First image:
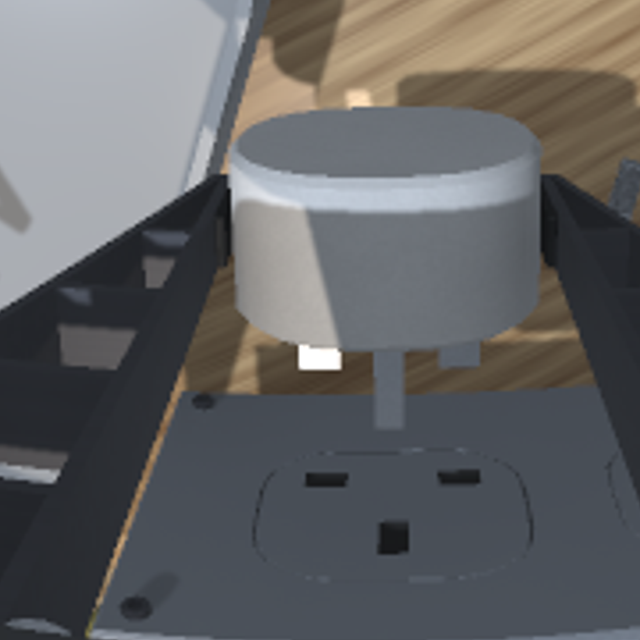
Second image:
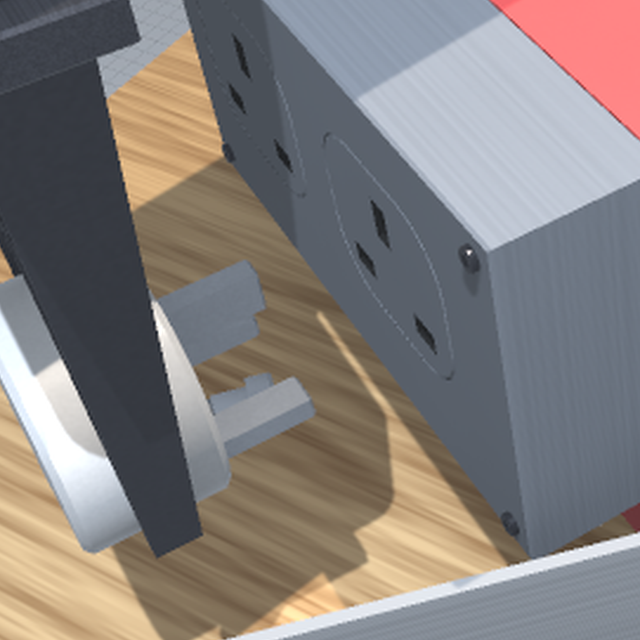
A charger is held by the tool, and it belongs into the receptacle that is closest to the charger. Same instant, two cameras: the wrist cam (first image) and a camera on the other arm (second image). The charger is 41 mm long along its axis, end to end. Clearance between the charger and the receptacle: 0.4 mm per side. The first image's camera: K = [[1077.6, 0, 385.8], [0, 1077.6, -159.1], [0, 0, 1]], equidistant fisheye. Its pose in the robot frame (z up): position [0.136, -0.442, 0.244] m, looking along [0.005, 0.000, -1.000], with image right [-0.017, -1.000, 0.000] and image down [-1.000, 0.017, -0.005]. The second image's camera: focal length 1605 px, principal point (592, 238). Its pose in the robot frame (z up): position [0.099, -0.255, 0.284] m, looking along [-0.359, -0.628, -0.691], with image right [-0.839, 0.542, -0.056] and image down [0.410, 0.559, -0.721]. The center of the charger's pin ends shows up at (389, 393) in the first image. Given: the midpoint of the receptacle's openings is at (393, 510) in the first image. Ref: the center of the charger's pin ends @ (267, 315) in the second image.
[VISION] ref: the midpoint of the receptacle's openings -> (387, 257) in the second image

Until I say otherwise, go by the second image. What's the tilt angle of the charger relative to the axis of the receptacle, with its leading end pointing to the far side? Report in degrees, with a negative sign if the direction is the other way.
0
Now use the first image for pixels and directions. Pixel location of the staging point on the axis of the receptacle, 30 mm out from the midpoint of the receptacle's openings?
(390, 350)
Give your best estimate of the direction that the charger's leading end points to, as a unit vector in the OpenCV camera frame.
[0.02, 1.00, -0.01]
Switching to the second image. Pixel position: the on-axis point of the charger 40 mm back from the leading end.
(31, 425)
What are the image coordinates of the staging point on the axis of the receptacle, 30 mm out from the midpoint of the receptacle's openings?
(223, 333)
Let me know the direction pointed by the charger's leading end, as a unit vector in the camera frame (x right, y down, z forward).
[0.84, -0.41, 0.36]
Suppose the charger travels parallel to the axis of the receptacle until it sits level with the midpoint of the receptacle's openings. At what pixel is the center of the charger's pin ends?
(387, 258)
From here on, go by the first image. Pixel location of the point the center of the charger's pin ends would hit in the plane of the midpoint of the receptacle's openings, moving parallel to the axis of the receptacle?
(391, 510)
